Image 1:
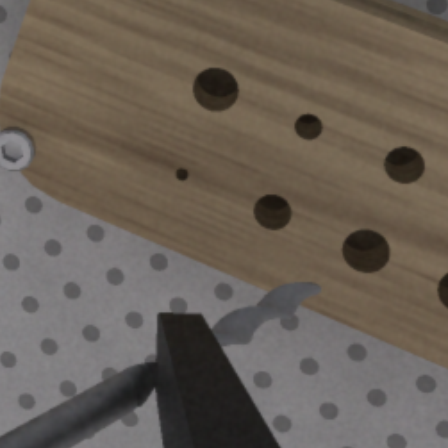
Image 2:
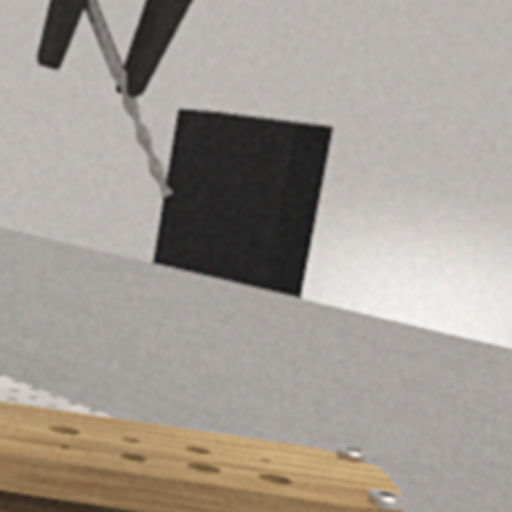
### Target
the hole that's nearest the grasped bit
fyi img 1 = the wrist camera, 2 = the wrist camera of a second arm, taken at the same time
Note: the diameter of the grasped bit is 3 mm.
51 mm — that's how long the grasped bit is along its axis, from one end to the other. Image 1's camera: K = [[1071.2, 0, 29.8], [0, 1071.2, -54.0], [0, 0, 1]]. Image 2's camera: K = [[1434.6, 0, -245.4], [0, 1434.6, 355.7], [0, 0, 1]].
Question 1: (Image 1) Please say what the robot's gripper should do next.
Tilt the grasped bit's tail end 30.6° right and 5.4° away from the camera, pivoting on its leading end. Shift the grasped bit 0.9 mm right. Then push it straight in.
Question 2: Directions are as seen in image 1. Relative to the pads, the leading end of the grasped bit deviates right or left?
Right
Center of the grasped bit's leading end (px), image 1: (308, 288)
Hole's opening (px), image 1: (308, 126)
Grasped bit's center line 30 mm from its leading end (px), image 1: (110, 400)
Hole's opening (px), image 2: (130, 440)
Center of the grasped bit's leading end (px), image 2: (166, 195)
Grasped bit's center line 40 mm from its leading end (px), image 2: (96, 19)
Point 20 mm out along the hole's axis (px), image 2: (145, 352)
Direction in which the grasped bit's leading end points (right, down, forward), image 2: [0.42, 0.88, 0.23]
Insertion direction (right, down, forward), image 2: [-0.10, 0.97, 0.22]
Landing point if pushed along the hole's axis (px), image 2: (126, 439)
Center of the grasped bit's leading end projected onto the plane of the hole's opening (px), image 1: (302, 123)
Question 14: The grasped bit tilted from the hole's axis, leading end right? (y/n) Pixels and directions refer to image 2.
Yes
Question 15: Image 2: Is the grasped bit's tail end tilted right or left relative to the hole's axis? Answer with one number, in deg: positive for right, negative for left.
-29.1
